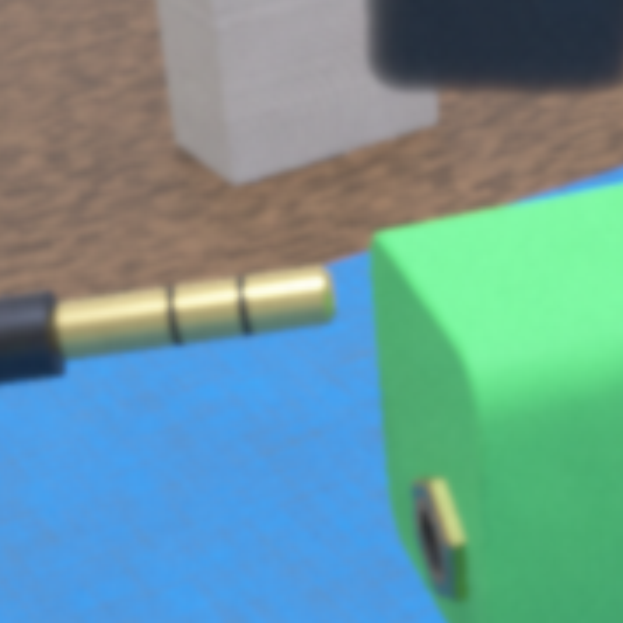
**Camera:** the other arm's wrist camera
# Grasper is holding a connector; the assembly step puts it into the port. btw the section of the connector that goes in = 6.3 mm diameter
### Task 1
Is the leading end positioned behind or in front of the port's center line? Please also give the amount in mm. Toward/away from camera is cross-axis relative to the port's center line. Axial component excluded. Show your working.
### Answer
Leading end at (334, 294), port at (430, 541)
Gap along the axis ≈ 0.8 mm
Pushed straight in, it lands at (340, 293)
Its miss has a component of 33.6 px away from the viewer
Scale that way ≈ 2.15 px/mm
Offset = 33.6 / 2.15 = 15.6 mm
Answer: Behind, 15.6 mm
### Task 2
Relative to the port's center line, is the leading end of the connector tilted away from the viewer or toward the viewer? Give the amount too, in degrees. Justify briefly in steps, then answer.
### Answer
If it were straight, the connector would be seen about 78° from end-on
It's seen about 93° from end-on
Its tail end leans 93 - 78 = 15° away from the viewer, so its leading end points toward the viewer
Answer: Toward, 15°
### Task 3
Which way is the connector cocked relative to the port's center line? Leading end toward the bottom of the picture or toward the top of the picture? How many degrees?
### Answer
Down, 5°
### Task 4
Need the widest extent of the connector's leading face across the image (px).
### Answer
42 px
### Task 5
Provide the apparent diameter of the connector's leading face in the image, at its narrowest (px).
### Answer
3 px
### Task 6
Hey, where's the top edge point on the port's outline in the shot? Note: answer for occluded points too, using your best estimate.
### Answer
(423, 508)
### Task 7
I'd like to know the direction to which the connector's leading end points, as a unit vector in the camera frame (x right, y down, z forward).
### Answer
[0.99, -0.14, -0.05]
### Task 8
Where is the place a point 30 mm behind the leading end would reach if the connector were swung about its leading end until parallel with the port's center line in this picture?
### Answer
(54, 352)
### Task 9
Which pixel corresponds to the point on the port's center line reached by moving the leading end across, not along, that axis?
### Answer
(423, 542)
